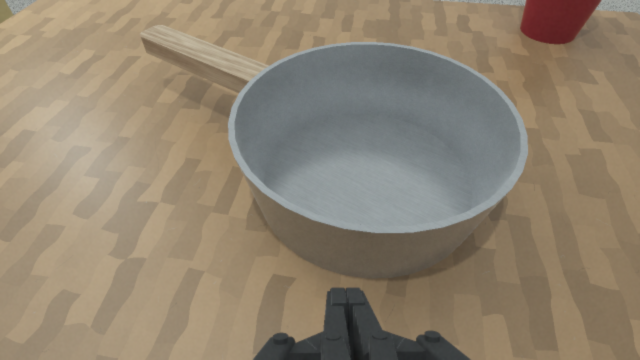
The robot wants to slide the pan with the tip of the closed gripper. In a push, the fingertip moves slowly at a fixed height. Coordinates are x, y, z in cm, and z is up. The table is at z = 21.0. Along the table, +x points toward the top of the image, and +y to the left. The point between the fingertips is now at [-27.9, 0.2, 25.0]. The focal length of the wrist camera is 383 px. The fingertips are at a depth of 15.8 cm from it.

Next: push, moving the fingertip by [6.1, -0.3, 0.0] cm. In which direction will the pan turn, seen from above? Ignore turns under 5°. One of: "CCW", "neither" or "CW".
neither

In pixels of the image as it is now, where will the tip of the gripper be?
[346, 203]

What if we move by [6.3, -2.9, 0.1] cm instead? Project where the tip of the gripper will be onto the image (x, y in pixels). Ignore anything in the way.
[395, 198]

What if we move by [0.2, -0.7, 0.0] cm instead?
[362, 313]

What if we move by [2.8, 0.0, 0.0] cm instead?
[342, 259]

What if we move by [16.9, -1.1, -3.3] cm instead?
[348, 121]

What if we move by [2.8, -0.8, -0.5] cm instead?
[359, 264]
